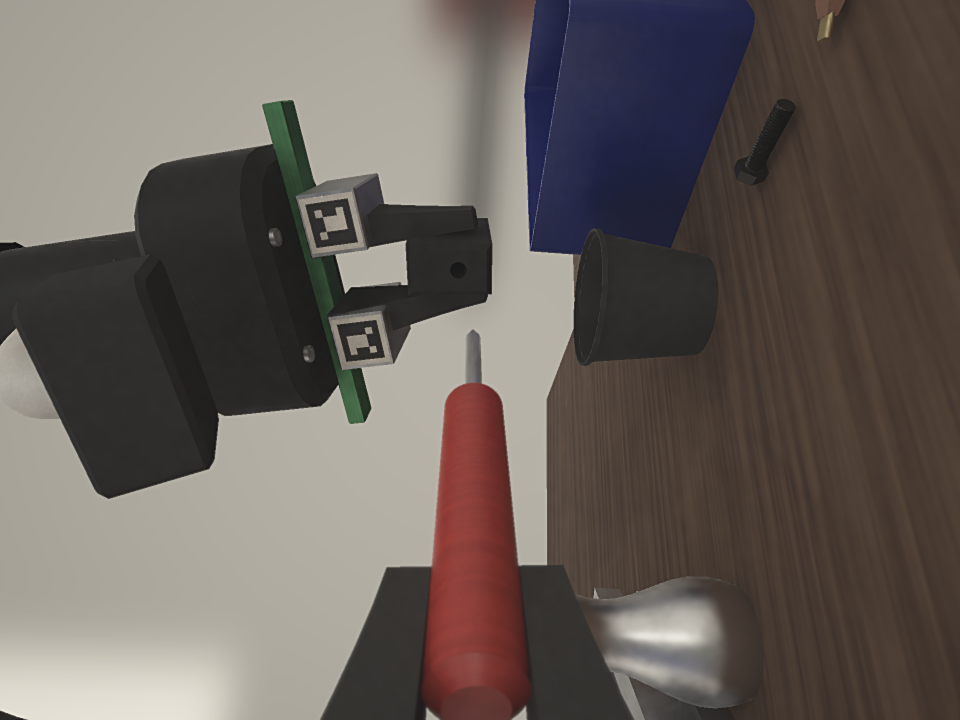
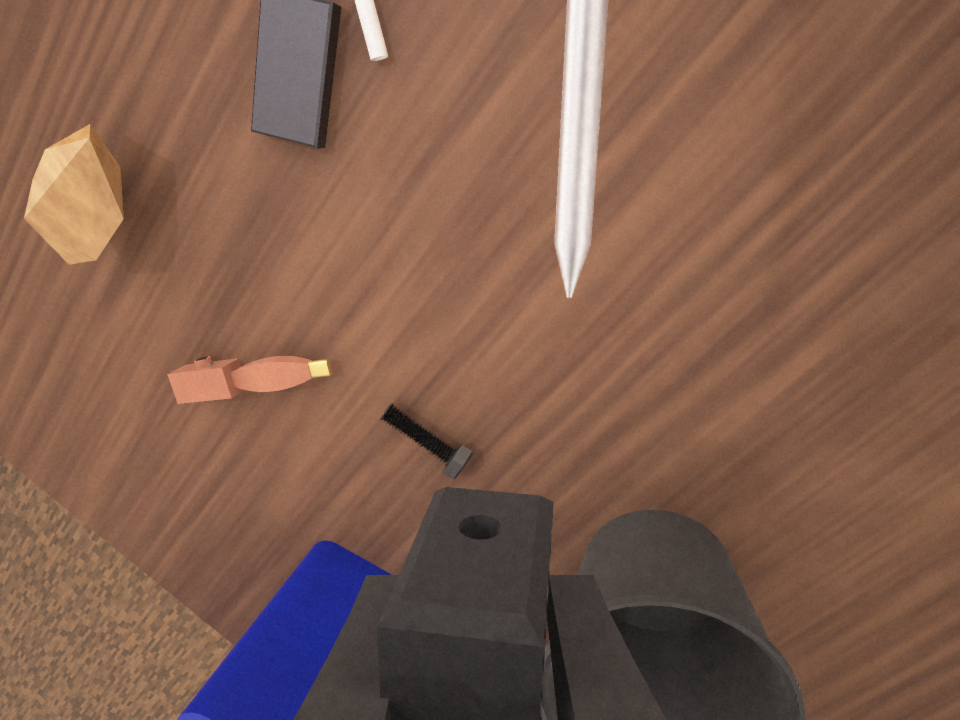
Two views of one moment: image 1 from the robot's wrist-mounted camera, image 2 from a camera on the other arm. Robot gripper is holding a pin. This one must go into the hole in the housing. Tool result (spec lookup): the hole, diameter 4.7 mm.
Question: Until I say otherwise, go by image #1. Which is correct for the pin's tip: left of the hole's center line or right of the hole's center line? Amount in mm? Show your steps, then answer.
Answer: Leading end at [473, 330], hole at [458, 270]
Gap along the axis ≈ 24.9 mm
Pushed straight in, it lands at [471, 297]
Its miss has a component of 13.0 px right
Scale that way ≈ 3.58 px/mm
Offset = 13.0 / 3.58 = 3.6 mm
=> right, 3.6 mm
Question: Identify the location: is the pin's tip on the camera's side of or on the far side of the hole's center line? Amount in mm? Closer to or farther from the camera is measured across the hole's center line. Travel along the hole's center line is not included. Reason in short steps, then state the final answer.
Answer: Image #1: leading end at [473, 330], hole at [458, 270]
Image #2: leading end at [569, 297], hole at [480, 526]
Let g be the gap along the axis, d the offset away from image #1's camera, and s the offset to the right in image #1
s ≈ 3.6 mm
In image #1 it looks 14.5 mm out along the axis: 0.28 g + 0.96 d - 0.04 s = 14.5
In image #2 it looks 22.2 mm out along the axis: 0.84 g - 0.08 d + 0.54 s = 22.2
Solving: g = 24.9 mm, d = 8.0 mm
=> far side, 8.0 mm
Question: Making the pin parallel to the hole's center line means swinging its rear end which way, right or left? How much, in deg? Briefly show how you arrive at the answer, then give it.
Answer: Leading end at [473, 330]
50 mm back along its center line: [473, 437]
If it were straight, that would be at [477, 437]
The difference has a component of 3.3 px left
At about 5.83 px/mm, that's 3.3 / 5.83 = 0.6 mm
Its rear end leans asin(0.6 / 50) = 1° that way, so its leading end points right
=> right, 1°
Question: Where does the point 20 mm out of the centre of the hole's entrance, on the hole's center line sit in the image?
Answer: [457, 292]
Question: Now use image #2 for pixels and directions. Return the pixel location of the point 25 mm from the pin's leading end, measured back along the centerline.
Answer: [586, 13]
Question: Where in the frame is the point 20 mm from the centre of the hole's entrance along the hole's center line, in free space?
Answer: [483, 350]
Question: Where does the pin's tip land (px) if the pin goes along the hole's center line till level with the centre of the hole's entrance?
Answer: [556, 515]
